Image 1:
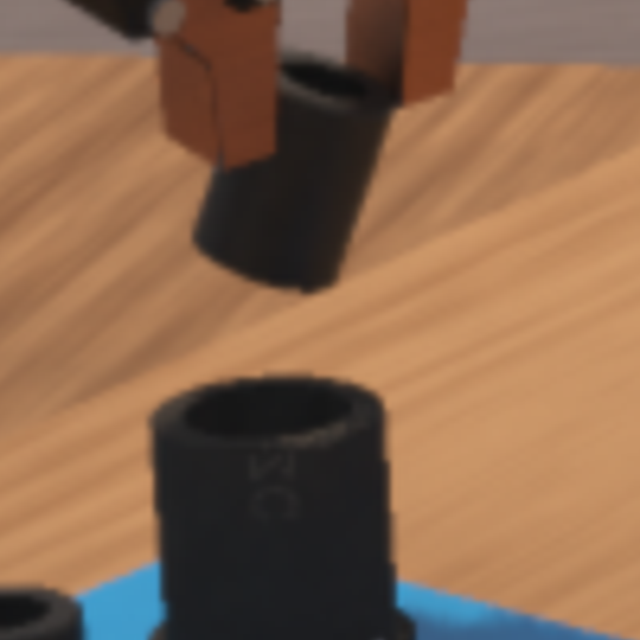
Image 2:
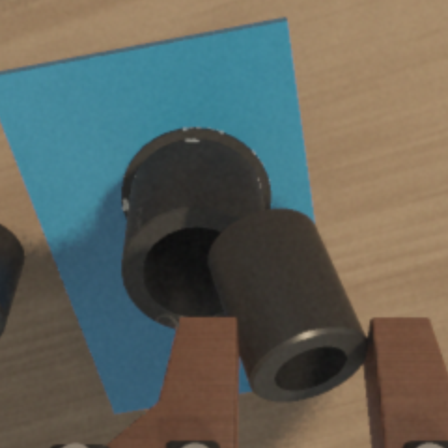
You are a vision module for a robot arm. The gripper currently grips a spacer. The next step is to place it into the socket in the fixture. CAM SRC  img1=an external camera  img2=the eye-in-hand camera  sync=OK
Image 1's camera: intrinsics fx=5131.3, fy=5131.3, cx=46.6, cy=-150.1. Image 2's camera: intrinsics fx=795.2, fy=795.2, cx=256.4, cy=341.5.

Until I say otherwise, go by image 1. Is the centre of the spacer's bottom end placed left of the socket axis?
No
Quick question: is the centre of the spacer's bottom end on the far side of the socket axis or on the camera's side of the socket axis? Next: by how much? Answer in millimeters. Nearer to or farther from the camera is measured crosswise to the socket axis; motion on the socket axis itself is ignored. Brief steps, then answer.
Image 1: leading end at [264, 257], socket at [266, 411]
Image 2: leading end at [263, 249], socket at [197, 274]
Let g be the gap along the axis, d the offset away from image 1's camera, and s the offset to the right in image 1
s ≈ 1.0 mm
In image 1 it looks 18.9 mm out along the axis: 0.95 g + 0.31 d = 18.9
In image 2 it looks -4.1 mm out along the axis: 0.56 g - 0.69 d + 0.46 s = -4.1
Solving: g = 14.0 mm, d = 18.0 mm
=> Far side, 18.0 mm
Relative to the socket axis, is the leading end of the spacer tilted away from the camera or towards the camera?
Away
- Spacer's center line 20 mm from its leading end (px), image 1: [312, 112]
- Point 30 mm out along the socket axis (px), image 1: [250, 172]
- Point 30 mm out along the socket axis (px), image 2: [197, 379]
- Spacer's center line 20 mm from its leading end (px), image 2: [301, 345]
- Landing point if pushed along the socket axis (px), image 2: [258, 207]
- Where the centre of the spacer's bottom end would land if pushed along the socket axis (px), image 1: [271, 365]
